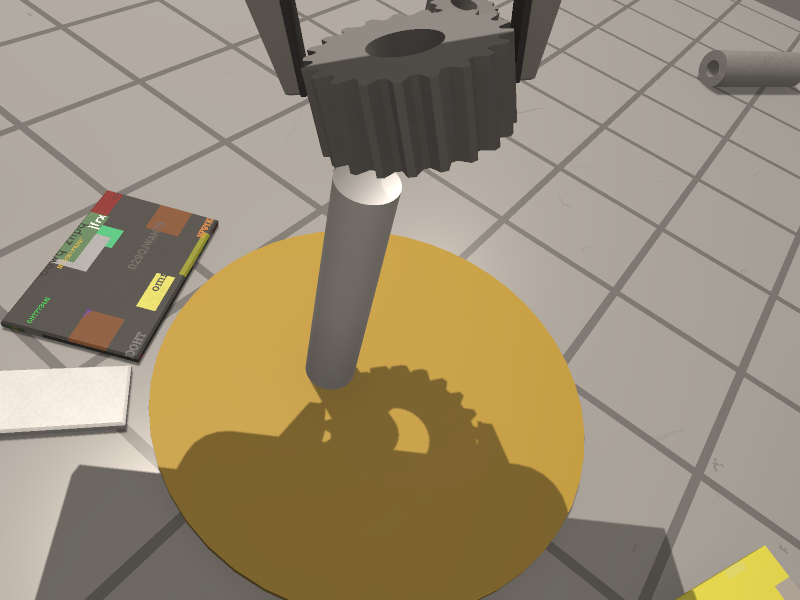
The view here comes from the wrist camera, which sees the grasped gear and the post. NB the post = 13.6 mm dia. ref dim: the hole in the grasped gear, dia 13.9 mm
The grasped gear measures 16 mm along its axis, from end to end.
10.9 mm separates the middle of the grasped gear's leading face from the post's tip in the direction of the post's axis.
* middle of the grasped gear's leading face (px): [417, 129]
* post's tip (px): [367, 181]
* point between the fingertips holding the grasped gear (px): [408, 75]
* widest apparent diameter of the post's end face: 70 px
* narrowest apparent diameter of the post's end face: 44 px
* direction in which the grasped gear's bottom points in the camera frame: [0.15, 0.76, 0.63]
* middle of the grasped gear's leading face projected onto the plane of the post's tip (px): [405, 174]
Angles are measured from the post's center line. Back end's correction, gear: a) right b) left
a
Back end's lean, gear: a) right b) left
b
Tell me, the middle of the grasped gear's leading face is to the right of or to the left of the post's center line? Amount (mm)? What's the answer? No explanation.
right, 7.0 mm
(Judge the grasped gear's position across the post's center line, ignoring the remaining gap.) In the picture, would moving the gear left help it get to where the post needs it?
Yes
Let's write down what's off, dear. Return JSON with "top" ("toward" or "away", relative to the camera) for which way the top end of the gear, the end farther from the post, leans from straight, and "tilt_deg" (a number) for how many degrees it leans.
{"top": "away", "tilt_deg": 8}
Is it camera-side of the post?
No.
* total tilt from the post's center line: 22 deg
